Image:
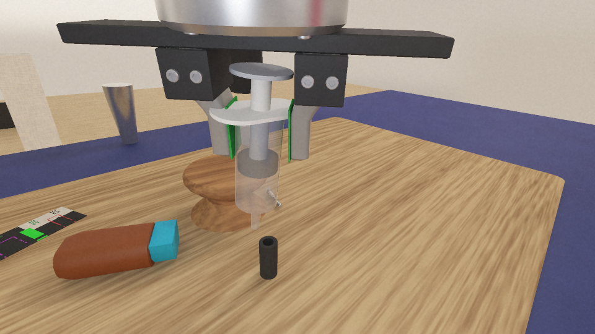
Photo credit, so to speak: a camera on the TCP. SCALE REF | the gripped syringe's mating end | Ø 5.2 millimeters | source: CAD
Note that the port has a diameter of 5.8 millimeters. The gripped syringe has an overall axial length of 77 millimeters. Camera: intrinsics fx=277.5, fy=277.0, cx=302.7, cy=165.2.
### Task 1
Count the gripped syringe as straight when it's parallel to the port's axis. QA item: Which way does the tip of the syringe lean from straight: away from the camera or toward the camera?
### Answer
The tip leans 5° away from the camera.
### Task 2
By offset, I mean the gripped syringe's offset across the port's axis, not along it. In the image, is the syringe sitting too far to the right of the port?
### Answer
No
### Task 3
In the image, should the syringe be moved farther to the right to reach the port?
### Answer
Yes
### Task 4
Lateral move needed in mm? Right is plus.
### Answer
6 mm
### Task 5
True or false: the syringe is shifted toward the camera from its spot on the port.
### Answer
False
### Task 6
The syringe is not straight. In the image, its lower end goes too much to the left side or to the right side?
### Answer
left
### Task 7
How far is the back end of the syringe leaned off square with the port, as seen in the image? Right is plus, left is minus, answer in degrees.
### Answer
4°
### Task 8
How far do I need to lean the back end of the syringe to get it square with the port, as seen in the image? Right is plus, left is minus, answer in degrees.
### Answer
-4°
